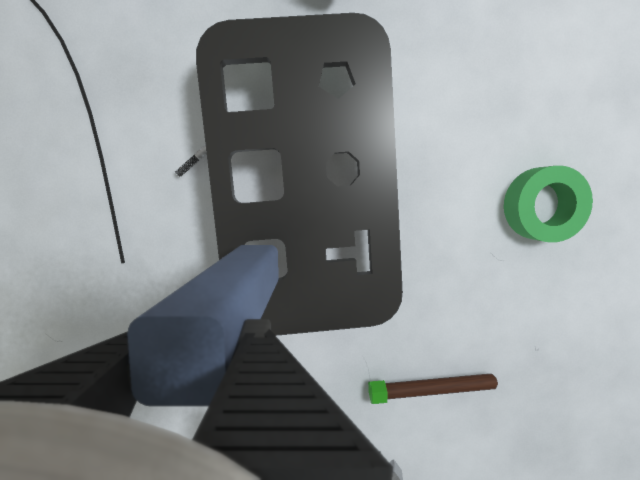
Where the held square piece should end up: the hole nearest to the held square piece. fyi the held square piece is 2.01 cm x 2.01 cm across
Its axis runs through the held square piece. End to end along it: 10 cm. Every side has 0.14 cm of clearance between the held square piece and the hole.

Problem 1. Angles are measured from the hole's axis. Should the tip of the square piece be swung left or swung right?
It should be swung left.

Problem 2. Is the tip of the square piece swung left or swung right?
It's swung right.

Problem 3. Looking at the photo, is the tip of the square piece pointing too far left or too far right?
It's pointing too far right.

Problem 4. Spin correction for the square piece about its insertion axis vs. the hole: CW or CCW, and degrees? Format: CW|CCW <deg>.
CCW 4

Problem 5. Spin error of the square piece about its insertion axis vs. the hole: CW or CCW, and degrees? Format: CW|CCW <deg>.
CW 4

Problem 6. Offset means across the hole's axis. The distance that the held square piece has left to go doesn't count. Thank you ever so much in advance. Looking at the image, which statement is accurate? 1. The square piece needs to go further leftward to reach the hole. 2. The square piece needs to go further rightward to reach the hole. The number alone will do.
2

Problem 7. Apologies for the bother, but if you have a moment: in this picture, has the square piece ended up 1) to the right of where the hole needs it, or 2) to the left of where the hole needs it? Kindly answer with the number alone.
2

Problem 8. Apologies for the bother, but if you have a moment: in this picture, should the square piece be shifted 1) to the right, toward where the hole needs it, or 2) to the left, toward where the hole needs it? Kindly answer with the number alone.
1

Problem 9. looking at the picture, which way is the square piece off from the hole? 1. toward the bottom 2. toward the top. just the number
2
